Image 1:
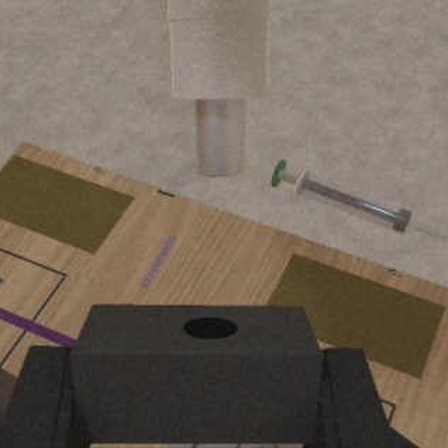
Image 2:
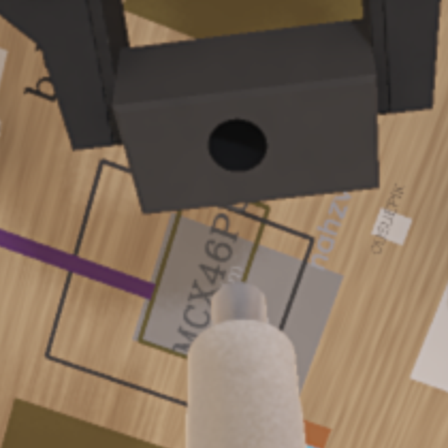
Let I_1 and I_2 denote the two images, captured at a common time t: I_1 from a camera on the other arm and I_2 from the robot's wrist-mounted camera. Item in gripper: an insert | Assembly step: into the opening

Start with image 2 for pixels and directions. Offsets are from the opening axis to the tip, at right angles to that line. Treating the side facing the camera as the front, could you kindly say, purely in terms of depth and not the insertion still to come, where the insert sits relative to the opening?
Behind it
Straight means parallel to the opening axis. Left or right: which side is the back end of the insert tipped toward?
Right
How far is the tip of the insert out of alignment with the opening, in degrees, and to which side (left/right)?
2 degrees, left
